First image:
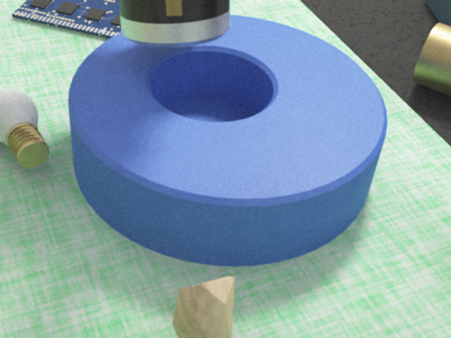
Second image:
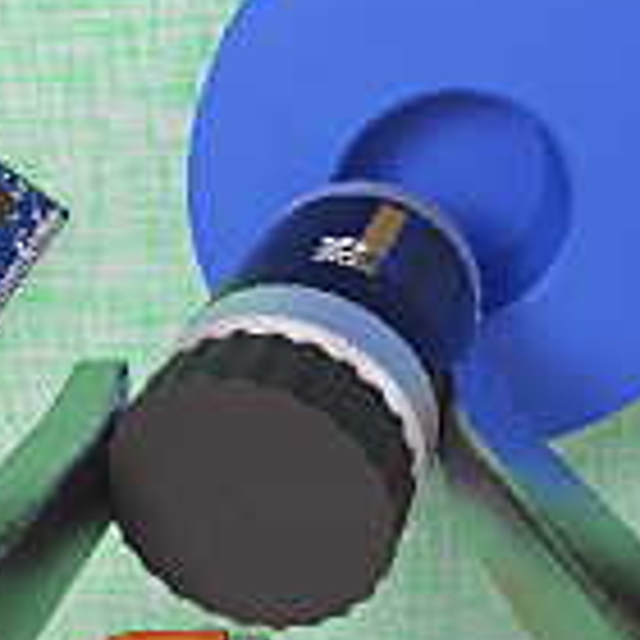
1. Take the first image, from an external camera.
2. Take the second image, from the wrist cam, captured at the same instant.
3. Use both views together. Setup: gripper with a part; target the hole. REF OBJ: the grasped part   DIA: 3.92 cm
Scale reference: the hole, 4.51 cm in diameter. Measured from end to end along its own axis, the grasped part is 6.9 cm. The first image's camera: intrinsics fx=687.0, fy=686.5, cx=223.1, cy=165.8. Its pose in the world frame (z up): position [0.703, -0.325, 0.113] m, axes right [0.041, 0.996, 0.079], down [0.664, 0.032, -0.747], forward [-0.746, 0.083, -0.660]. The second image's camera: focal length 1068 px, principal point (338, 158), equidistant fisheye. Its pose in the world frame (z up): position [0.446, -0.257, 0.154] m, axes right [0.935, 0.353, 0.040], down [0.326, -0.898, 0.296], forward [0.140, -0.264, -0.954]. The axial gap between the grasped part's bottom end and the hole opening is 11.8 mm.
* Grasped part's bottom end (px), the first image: (176, 33)
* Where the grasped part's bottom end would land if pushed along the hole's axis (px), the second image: (366, 258)
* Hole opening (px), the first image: (212, 81)
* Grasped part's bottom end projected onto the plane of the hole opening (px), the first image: (175, 60)
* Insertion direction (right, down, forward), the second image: [-0.04, -0.30, 0.95]
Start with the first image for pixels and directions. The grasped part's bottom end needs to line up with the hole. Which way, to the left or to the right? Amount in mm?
Right, 13.9 mm
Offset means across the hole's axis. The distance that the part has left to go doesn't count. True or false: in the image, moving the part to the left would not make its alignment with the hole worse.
False
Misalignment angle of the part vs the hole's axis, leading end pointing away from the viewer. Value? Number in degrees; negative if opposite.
-15
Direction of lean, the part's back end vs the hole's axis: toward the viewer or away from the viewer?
Away
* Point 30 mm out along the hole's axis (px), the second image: (481, 281)
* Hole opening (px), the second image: (454, 215)
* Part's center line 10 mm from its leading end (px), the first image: (174, 5)
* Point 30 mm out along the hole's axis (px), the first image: (218, 6)
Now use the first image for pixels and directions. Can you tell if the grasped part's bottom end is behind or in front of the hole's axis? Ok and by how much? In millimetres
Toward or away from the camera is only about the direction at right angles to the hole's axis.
Behind, 11.6 mm
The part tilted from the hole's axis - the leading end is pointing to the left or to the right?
Right
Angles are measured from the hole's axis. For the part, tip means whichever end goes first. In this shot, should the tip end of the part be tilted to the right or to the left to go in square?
It should be tilted to the left.
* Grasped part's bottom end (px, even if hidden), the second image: (371, 284)
